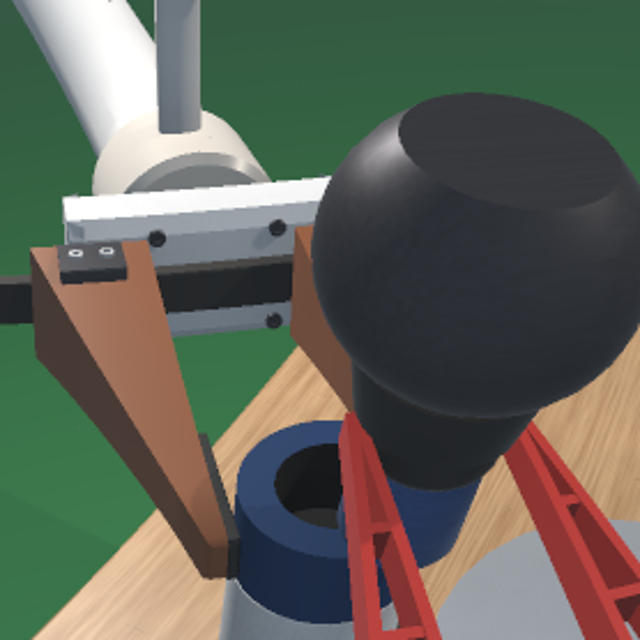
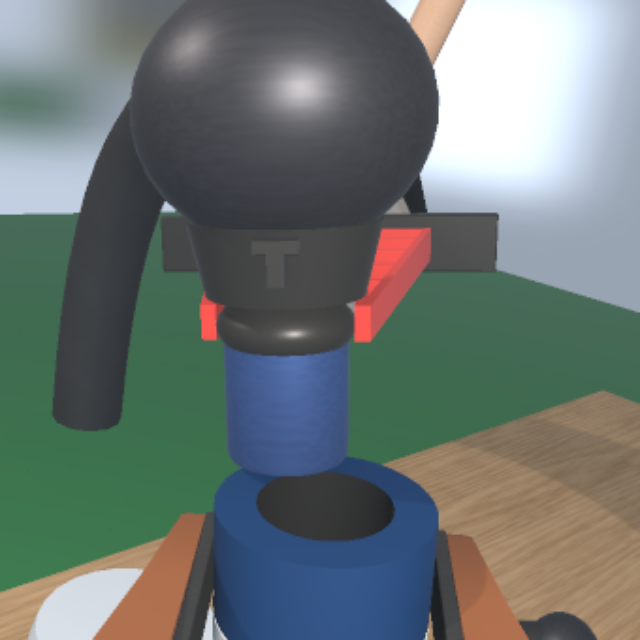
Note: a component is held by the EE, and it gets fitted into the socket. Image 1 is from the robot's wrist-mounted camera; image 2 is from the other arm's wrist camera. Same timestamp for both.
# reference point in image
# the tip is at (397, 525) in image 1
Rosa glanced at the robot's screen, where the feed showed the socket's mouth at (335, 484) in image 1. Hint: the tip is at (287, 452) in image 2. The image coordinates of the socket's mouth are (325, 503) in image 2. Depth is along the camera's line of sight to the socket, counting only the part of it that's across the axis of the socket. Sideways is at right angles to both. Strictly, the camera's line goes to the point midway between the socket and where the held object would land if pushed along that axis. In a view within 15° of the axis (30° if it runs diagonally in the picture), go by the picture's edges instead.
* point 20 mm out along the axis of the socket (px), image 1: (349, 403)
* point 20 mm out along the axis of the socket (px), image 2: (331, 389)
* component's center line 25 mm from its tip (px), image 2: (285, 317)
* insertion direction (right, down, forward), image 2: [-0.02, 0.96, 0.30]
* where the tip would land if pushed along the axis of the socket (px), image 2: (287, 461)
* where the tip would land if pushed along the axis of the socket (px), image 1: (395, 531)
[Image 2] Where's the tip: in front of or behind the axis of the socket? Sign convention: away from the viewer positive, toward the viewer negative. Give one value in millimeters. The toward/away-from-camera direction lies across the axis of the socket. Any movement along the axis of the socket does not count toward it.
14.1
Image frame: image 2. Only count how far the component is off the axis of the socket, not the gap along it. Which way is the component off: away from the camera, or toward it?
away
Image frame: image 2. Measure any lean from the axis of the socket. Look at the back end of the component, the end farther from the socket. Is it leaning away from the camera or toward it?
Away
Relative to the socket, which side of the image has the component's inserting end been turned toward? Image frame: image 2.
Right
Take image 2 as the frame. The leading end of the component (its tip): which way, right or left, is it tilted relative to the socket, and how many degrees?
Right, 3°
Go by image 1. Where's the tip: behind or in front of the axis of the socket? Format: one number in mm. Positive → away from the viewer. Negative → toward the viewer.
-9.5
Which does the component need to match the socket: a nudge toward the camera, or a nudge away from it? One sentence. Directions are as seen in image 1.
It needs a nudge away from the camera.
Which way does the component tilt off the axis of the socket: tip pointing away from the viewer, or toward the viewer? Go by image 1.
away
